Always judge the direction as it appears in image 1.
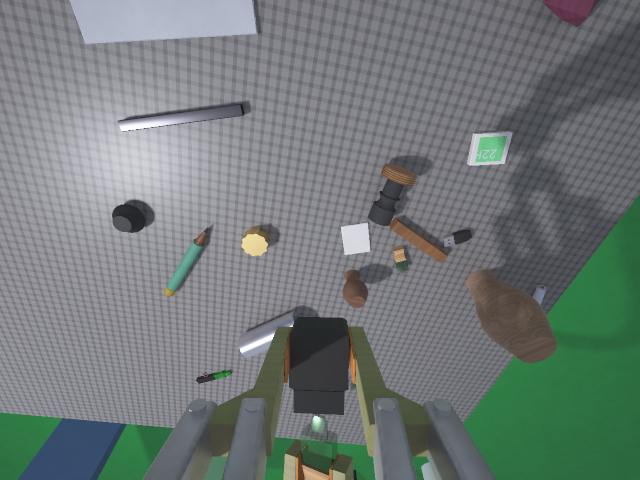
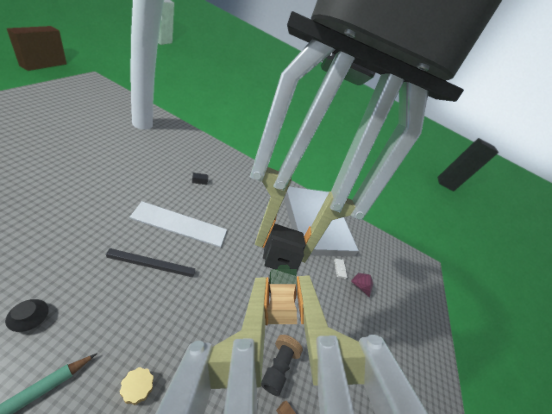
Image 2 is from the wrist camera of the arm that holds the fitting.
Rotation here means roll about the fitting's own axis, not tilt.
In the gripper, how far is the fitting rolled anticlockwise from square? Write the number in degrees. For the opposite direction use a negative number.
-0.2
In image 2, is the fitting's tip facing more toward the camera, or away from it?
Away
